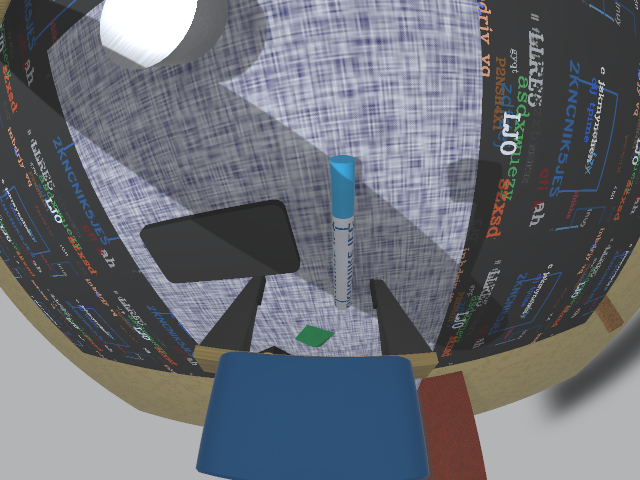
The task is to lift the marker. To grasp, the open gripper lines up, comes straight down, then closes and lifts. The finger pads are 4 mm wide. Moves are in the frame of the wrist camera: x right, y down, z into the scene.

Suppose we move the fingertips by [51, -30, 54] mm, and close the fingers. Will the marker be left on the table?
Yes

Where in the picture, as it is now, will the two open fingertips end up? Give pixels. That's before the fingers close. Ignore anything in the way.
[349, 226] and [420, 229]

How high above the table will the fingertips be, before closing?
7 mm

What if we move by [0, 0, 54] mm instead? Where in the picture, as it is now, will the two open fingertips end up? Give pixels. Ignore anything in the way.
[280, 267] and [356, 270]

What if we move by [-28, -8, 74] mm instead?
[251, 255] and [319, 257]

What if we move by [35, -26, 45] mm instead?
[328, 232] and [405, 235]
